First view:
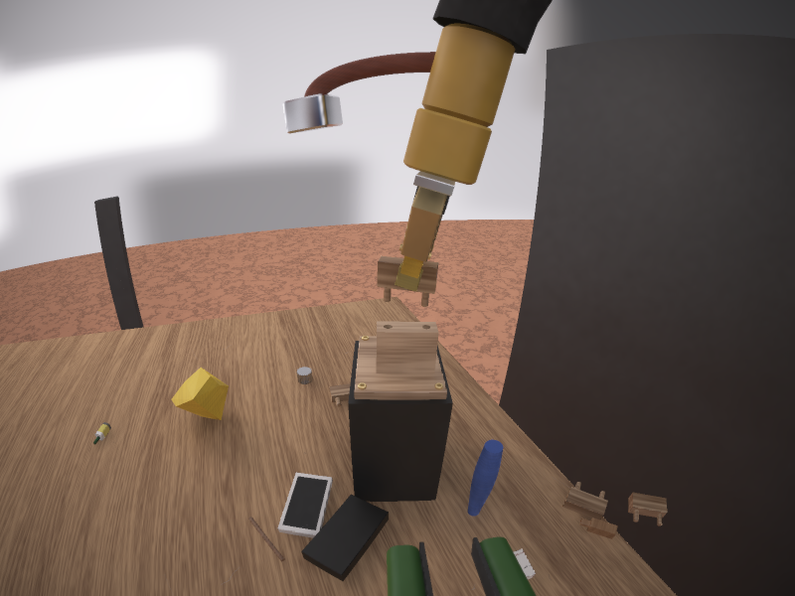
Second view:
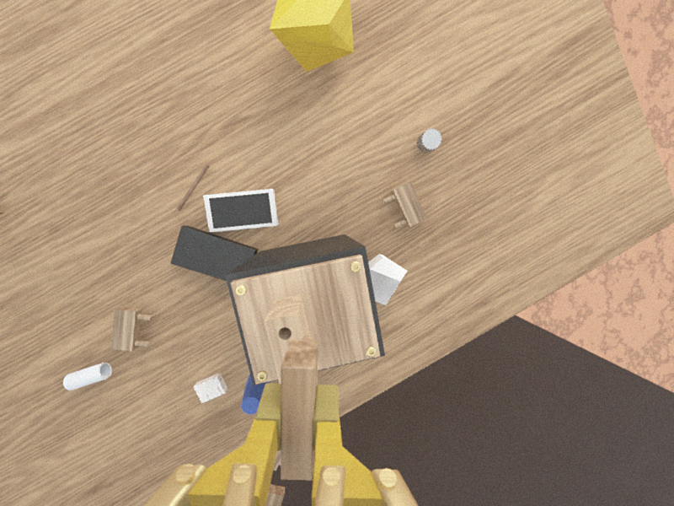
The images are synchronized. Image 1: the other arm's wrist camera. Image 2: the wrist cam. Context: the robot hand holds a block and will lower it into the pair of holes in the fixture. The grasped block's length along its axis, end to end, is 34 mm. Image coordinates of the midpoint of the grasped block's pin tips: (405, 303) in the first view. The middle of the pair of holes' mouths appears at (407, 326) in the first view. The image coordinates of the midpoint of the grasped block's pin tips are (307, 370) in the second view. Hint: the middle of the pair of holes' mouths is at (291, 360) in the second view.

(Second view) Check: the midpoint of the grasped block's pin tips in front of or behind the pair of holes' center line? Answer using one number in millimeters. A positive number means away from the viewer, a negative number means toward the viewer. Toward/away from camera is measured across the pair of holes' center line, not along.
-4
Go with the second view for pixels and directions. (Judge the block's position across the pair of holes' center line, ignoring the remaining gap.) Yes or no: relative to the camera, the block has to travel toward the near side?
No
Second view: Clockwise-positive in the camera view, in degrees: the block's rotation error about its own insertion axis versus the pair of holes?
12.6°
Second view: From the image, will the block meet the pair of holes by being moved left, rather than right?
Yes
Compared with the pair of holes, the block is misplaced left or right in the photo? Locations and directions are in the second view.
Right
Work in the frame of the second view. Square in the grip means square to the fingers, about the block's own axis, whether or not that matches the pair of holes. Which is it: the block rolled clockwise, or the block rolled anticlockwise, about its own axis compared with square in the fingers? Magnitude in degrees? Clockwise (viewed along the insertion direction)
0.0°
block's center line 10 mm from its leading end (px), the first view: (406, 291)
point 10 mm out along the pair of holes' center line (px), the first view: (407, 314)
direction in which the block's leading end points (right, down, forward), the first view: [-0.05, 0.88, 0.47]
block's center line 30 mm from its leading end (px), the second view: (298, 417)
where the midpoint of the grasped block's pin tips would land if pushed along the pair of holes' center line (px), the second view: (307, 354)
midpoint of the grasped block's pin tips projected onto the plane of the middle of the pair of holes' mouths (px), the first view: (404, 321)
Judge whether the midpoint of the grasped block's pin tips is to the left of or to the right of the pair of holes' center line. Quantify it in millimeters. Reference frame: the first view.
left, 2 mm
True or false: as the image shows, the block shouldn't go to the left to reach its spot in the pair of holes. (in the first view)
True
